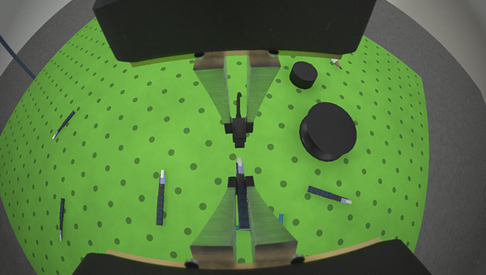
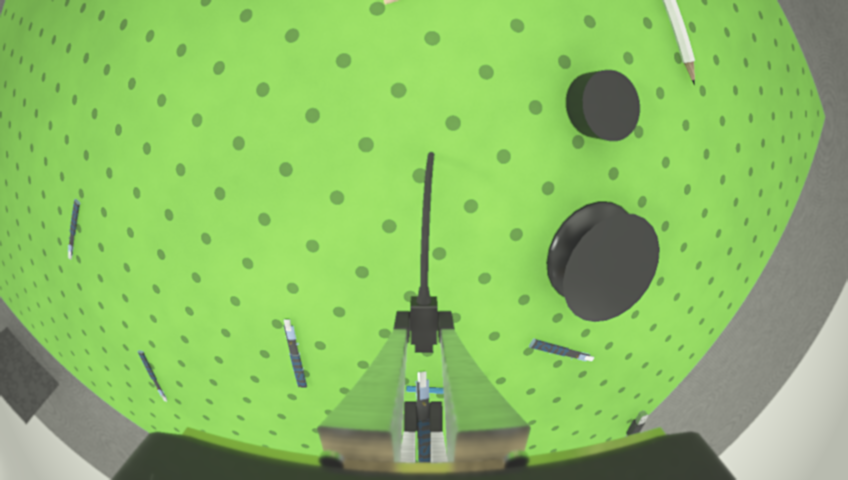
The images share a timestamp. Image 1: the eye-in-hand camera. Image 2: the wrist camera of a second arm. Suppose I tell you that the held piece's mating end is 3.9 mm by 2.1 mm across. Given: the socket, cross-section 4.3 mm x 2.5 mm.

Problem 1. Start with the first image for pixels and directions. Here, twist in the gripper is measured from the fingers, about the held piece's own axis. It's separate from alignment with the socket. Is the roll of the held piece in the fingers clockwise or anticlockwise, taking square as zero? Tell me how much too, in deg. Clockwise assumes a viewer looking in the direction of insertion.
Can't tell exactly from this view: somewhere between 27.0° clockwise and 15.0° anticlockwise. I'd look again from closer, or from another side.

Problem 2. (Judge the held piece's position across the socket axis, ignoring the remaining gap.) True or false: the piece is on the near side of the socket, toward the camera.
True

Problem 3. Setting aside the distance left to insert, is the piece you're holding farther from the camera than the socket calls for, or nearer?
Nearer

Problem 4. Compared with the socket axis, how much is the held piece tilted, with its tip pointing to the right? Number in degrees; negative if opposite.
-1.5

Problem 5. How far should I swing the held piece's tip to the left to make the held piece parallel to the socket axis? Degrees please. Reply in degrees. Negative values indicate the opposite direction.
-1.5

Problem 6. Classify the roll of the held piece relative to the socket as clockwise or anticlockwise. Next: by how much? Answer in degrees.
Unclear from this view: somewhere between 36.0° clockwise and 5.0° anticlockwise. I'd look again from closer, or from another side.

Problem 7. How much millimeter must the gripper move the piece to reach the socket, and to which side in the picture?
0.9 mm to the right

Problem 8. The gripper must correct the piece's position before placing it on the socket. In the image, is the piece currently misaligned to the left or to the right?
To the left

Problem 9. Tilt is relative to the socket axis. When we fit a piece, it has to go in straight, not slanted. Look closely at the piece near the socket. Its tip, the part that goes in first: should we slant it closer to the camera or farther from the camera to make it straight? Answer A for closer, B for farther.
A

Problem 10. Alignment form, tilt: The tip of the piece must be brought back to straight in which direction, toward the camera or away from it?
The tip must be brought back 17.3° toward the camera.

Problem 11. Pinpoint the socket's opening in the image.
(239, 146)

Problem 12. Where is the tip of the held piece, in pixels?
(239, 158)

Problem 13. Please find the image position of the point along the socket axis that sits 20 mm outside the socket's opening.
(240, 171)

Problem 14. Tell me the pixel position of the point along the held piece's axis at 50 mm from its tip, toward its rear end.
(244, 223)

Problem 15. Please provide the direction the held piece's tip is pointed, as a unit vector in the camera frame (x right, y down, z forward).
[-0.07, -0.74, 0.67]

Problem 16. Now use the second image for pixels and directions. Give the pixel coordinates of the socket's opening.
(424, 349)

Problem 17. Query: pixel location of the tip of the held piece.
(422, 371)

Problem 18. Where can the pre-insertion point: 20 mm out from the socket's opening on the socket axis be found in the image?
(424, 382)

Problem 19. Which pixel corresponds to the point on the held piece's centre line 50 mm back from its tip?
(424, 458)

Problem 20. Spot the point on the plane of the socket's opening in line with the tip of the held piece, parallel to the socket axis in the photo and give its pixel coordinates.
(421, 353)

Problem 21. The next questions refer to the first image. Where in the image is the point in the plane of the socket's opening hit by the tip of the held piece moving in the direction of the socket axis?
(238, 145)

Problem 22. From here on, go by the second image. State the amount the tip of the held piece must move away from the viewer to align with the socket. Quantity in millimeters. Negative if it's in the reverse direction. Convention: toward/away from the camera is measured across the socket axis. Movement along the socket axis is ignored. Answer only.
2.6

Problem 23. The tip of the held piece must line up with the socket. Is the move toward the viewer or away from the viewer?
Away
